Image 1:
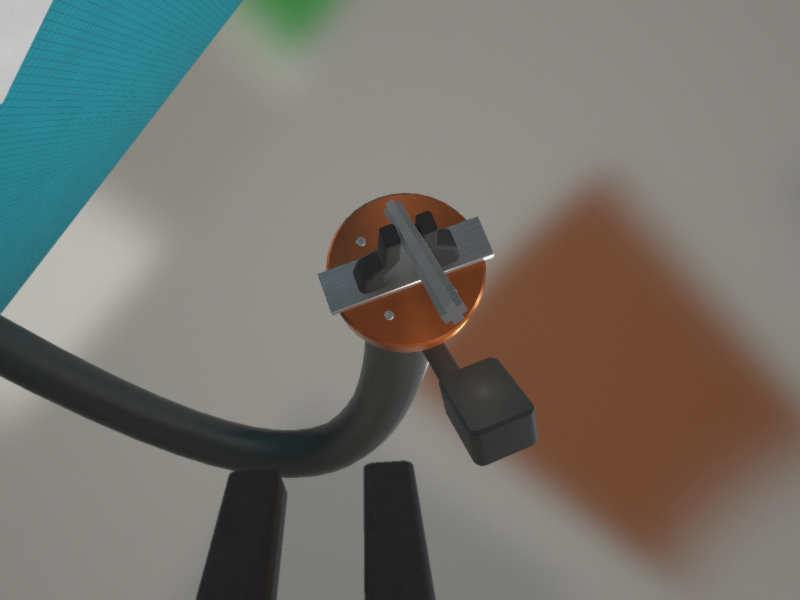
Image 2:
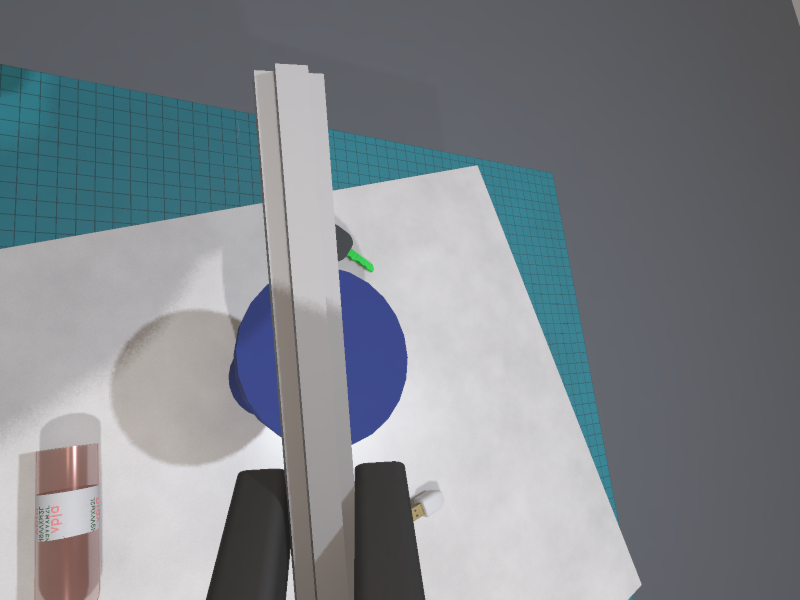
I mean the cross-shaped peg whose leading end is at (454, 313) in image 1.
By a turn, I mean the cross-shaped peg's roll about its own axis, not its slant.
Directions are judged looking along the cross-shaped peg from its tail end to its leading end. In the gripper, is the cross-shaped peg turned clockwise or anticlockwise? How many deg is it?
Clockwise, 16 degrees

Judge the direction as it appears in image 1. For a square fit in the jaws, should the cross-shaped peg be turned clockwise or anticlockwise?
Clockwise
